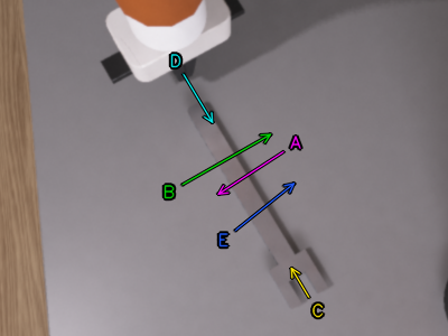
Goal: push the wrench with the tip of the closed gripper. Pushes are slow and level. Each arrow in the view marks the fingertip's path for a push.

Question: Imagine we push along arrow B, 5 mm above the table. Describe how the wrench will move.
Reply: It slides, and turns clockwise by about 30° (seen from above).
